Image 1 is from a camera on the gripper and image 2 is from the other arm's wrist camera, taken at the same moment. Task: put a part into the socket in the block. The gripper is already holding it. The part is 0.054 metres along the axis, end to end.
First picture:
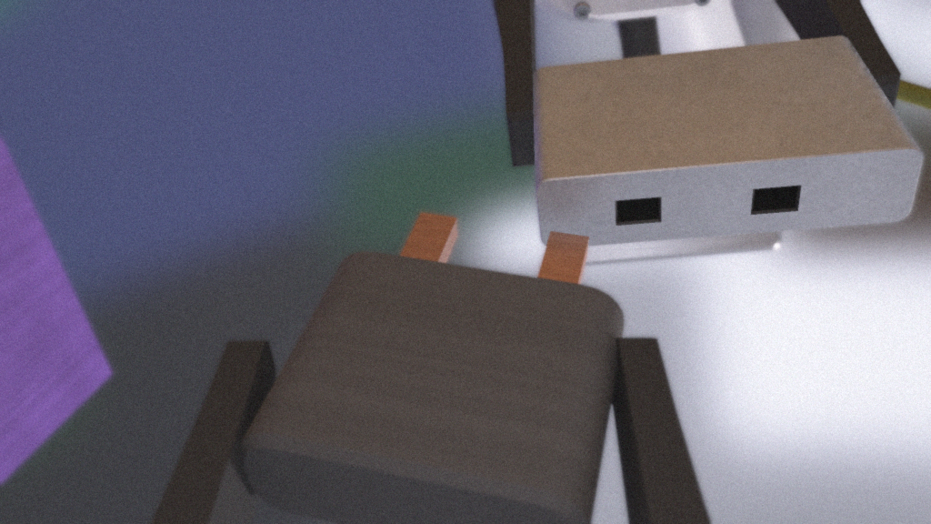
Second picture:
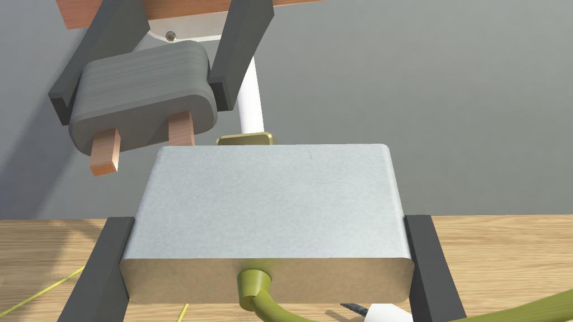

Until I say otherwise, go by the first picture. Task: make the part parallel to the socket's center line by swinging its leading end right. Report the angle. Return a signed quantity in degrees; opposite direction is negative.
-12
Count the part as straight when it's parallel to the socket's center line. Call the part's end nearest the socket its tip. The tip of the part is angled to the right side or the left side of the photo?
It is angled to the right side.
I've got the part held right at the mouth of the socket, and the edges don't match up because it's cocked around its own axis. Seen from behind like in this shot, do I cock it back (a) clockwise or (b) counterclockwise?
b
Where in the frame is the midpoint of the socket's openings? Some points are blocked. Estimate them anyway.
(706, 205)
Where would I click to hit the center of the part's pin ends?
(503, 231)
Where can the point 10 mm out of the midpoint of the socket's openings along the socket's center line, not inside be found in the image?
(717, 244)
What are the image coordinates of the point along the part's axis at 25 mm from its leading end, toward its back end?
(466, 337)
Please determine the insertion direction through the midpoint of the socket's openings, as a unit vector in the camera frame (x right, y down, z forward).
[0.05, -0.64, 0.76]
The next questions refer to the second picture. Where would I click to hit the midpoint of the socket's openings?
(264, 164)
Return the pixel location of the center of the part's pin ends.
(142, 160)
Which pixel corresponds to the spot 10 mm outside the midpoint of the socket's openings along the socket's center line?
(265, 142)
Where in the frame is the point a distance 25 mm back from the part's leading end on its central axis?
(145, 112)
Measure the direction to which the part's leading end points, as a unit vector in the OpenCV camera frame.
[0.19, 0.59, -0.78]
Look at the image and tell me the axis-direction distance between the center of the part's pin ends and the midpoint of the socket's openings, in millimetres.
3
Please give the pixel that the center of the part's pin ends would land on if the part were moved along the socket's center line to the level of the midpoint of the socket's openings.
(140, 167)
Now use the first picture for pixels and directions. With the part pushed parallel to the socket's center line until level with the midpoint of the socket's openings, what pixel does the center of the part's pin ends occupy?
(504, 220)
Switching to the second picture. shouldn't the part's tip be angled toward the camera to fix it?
no
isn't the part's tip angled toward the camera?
yes
